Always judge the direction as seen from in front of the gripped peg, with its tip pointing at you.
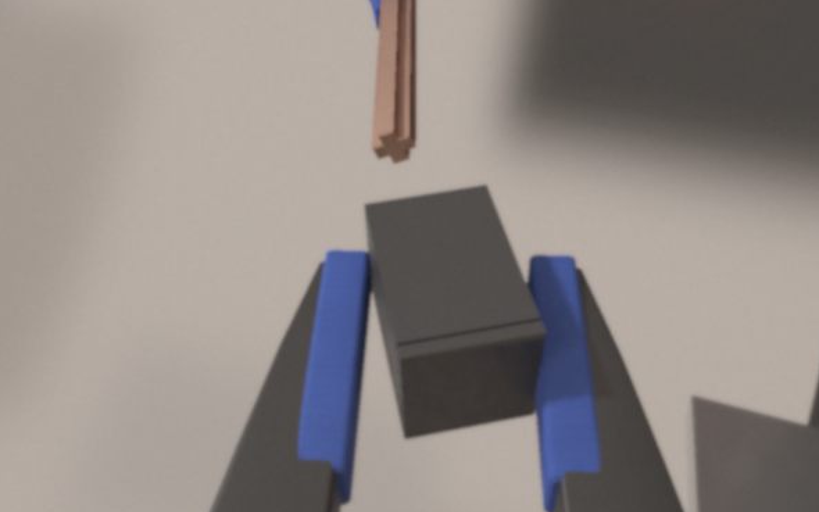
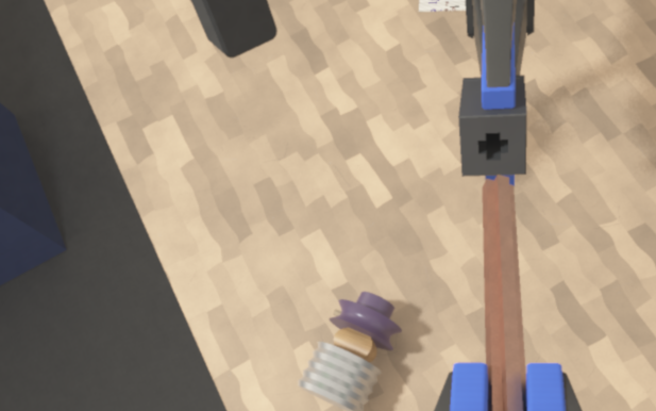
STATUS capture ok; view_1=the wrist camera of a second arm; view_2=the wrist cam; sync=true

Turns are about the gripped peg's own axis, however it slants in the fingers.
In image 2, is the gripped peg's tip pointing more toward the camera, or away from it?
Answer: Away
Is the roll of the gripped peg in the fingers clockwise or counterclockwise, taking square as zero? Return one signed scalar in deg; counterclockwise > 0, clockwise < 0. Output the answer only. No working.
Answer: +22
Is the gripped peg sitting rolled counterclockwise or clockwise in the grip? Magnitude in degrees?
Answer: Counterclockwise, 22°
